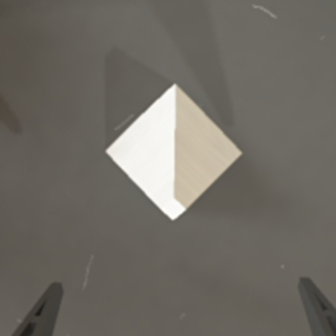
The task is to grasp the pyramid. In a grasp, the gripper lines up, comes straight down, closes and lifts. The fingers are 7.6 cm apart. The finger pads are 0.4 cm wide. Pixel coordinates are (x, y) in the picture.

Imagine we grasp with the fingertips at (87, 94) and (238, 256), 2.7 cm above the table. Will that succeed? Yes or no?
Yes
